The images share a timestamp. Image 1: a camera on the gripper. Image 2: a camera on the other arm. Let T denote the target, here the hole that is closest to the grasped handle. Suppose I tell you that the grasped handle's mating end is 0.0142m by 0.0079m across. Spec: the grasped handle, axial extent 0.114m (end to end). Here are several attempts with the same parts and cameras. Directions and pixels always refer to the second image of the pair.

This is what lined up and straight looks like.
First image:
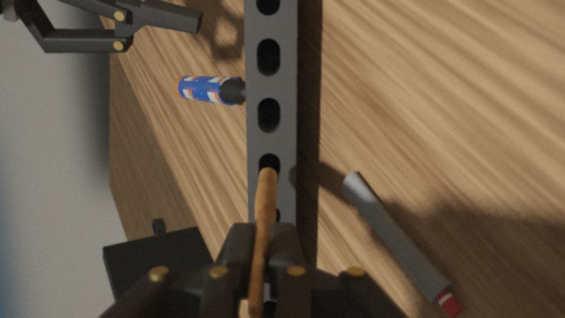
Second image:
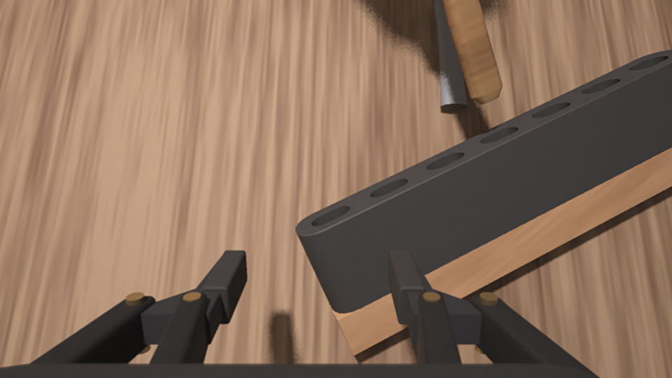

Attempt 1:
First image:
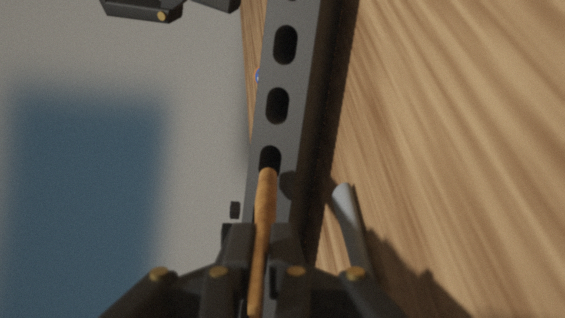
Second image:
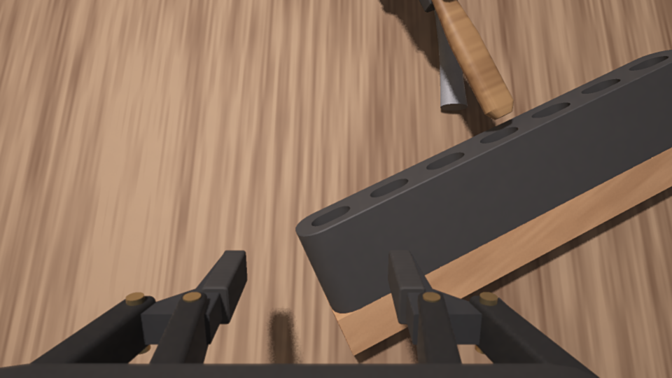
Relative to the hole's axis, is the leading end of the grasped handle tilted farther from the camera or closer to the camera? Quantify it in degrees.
18° closer

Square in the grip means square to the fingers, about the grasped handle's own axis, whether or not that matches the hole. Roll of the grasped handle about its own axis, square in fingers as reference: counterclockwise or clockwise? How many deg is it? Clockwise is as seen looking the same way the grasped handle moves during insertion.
0°
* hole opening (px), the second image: (499, 135)
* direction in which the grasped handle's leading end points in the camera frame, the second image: [0.44, 0.90, -0.06]
